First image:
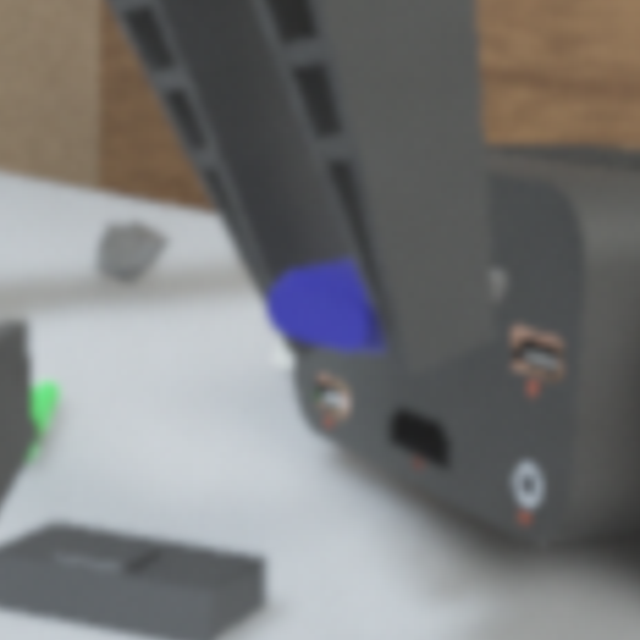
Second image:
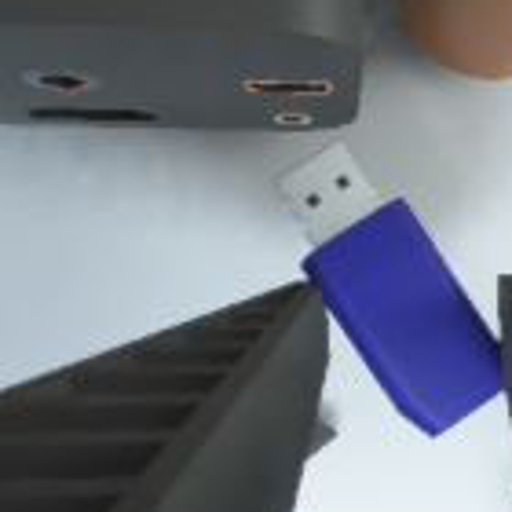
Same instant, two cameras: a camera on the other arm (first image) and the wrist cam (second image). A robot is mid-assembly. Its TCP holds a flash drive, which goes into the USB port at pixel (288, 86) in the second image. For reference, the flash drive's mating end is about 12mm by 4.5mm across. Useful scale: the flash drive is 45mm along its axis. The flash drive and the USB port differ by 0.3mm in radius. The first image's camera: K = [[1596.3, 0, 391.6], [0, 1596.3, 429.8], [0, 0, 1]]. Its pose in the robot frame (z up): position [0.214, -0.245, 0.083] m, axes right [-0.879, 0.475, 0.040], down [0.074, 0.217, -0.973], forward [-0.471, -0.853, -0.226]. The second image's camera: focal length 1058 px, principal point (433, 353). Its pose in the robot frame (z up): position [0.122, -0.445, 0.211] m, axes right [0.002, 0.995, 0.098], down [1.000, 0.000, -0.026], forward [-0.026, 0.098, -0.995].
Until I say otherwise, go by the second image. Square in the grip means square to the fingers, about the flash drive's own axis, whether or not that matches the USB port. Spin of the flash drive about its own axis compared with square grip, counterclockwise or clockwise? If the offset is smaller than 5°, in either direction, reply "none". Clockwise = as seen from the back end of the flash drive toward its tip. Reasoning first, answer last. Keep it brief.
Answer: Across its tip, its midline runs from (272, 183) to (338, 143)
Square in the fingers, that would run from (272, 185) to (338, 141)
So it's rolled about 14° clockwise
So: clockwise

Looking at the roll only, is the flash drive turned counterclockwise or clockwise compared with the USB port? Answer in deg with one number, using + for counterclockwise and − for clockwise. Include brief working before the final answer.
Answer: Across its tip, its midline runs from (272, 183) to (338, 143)
Matched to the USB port, that would run from (272, 184) to (338, 141)
So it's rolled about 7° clockwise
So: -7

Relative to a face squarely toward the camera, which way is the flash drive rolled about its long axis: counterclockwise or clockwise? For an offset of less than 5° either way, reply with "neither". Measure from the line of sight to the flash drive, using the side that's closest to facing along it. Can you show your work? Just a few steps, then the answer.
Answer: Across its tip, its midline runs from (272, 183) to (338, 143)
Square to the camera, that would run from (272, 185) to (338, 141)
So it's rolled about 12° clockwise
So: clockwise

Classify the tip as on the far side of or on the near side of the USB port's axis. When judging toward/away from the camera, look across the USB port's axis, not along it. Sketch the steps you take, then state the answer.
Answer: The second image: tip at (305, 163), USB port at (288, 86)
The first image: tip at (468, 278), USB port at (536, 354)
Let g be the gap along the axis, d the offset away from the second image's camera, and s the offset to the right in the second image
s ≈ 2.7 mm
In the second image it looks 11.1 mm out along the axis: 0.96 g + 0.27 d = 11.1
In the first image it looks -11.9 mm across the axis (down is positive): 0.97 d + 0.24 s = -11.9
Solving: g = 15.2 mm, d = -12.9 mm
So: near side

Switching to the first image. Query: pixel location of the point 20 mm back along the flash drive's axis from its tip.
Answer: (407, 294)

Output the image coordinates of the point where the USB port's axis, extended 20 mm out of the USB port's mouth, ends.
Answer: (426, 361)

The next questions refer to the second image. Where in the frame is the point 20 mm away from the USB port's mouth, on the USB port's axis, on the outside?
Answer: (288, 209)

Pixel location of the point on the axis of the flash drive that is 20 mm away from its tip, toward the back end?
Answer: (379, 274)

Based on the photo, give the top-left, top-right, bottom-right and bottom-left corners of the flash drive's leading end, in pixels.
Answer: (272, 180), (340, 138), (337, 147), (271, 187)

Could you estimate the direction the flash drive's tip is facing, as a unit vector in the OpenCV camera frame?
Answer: [-0.55, -0.83, -0.04]

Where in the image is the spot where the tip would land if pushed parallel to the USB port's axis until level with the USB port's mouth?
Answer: (305, 63)

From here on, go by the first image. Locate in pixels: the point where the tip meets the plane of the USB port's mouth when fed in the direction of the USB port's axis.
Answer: (552, 275)

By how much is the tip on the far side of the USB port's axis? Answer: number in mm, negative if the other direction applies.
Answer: -5.4

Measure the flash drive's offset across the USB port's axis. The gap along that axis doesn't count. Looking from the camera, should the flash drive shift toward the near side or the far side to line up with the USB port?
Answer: Far side
